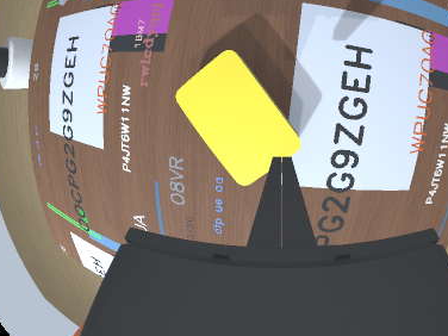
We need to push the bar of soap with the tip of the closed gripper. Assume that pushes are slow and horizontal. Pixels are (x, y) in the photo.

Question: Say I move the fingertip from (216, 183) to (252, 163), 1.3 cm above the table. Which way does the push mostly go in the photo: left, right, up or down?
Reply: right

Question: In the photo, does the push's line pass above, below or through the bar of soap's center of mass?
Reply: Below it

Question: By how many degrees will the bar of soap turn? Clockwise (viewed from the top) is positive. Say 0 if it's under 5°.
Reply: -17
